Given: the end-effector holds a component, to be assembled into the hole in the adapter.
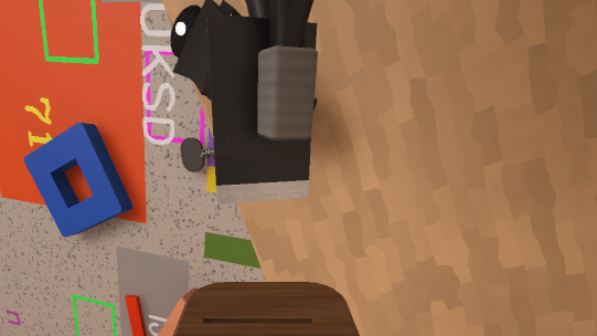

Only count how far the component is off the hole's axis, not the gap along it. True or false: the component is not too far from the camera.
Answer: False

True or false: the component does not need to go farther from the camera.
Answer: True

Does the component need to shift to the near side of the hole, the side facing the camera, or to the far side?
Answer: near

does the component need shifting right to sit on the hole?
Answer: no

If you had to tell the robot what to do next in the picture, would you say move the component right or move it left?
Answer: I'd say move it left.

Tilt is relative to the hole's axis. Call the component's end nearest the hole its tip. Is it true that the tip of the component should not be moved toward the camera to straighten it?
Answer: Yes
